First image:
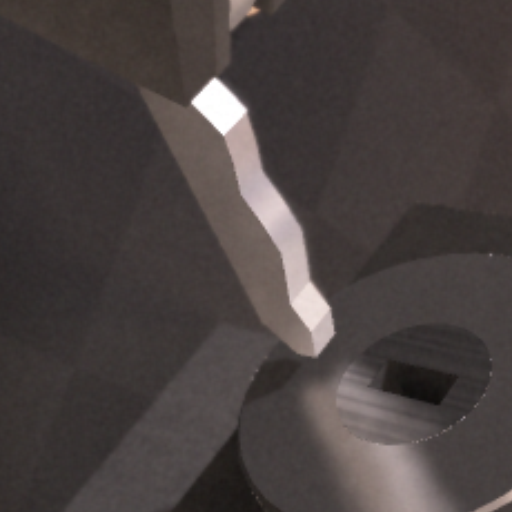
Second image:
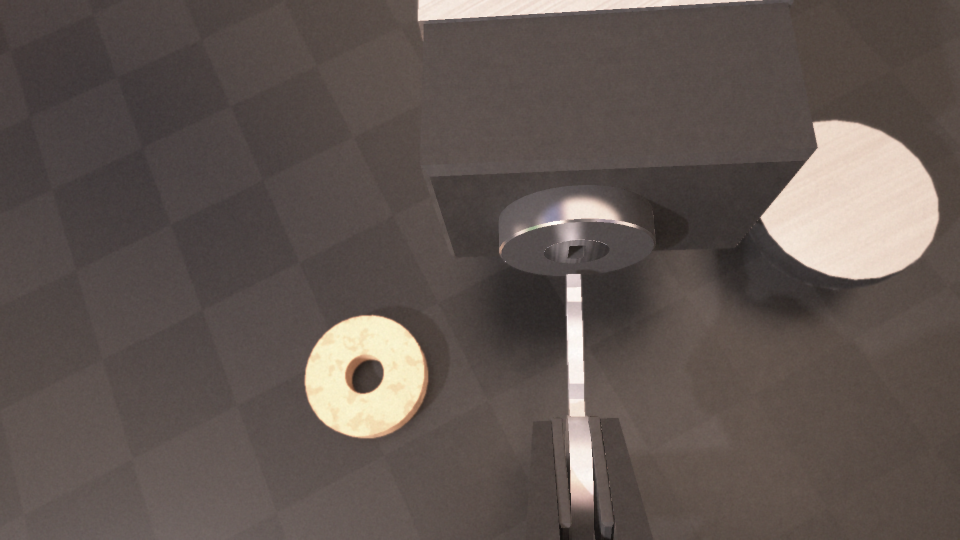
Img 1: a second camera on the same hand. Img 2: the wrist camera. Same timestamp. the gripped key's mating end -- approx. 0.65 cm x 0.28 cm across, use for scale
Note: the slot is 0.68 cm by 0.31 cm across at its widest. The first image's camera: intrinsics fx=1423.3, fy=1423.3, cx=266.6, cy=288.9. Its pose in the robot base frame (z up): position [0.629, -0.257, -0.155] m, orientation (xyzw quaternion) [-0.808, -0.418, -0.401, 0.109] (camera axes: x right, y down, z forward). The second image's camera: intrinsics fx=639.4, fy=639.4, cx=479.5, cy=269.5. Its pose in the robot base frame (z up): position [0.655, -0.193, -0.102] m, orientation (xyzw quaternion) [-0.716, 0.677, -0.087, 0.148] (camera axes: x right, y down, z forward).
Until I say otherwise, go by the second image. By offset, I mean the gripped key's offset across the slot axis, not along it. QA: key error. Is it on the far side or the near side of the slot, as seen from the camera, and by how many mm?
Far side, 9.0 mm
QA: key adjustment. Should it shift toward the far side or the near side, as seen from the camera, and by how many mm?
Near side, 9.0 mm
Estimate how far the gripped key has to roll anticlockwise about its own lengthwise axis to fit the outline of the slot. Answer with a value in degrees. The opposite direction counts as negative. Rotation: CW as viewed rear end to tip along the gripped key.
-1
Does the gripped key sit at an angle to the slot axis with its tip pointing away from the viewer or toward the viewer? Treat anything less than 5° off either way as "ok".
ok
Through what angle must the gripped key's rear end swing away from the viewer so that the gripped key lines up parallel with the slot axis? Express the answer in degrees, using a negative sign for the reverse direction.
-2
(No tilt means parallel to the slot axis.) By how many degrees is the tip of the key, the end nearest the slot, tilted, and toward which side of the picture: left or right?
2° to the right
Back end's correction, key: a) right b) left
a
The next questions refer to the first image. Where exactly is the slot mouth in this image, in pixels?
[412, 382]
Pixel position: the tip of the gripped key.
[316, 343]
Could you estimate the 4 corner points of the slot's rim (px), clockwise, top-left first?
[388, 359], [459, 376], [439, 406], [367, 387]
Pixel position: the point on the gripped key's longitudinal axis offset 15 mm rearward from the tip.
[242, 198]
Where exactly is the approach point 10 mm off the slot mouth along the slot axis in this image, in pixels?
[369, 289]
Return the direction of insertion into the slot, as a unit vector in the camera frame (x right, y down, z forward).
[0.37, 0.71, 0.59]
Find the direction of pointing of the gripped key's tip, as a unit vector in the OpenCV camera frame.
[0.38, 0.74, 0.56]
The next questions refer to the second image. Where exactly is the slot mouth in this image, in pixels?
[576, 251]
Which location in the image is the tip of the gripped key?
[573, 275]
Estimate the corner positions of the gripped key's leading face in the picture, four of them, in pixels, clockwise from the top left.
[566, 274], [580, 274], [579, 276], [566, 276]
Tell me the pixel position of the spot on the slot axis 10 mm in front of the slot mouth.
[579, 302]
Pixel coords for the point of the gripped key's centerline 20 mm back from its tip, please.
[575, 374]
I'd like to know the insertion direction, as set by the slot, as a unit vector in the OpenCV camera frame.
[-0.01, -0.94, 0.33]
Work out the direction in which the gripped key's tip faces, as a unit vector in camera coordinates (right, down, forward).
[0.02, -0.96, 0.29]
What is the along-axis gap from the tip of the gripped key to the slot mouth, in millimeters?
1.7 mm
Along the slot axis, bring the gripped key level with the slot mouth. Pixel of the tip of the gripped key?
[572, 267]
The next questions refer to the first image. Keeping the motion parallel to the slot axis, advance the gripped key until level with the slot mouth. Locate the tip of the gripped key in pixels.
[323, 358]
